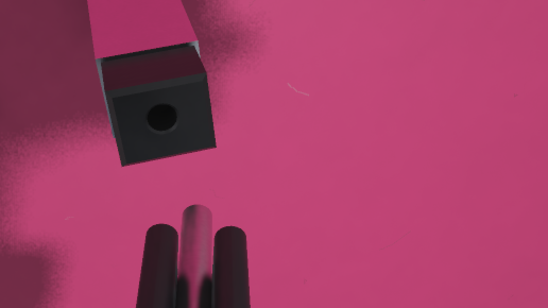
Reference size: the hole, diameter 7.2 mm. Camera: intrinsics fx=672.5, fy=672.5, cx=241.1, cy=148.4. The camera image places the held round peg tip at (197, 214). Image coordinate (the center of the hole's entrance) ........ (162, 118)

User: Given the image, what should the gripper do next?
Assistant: Swing the held round peg's rear end 11° to the right, pivoting on its tip. Shift the held round peg 2 mm to the left and 14 mm toward the viewer. Then push it straight in.
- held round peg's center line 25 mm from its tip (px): (194, 293)
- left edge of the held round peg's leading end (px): (186, 216)
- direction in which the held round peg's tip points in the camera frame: [-0.03, -0.53, 0.85]
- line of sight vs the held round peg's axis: 38°
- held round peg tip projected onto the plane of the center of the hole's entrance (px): (182, 165)
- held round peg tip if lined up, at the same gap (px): (175, 164)
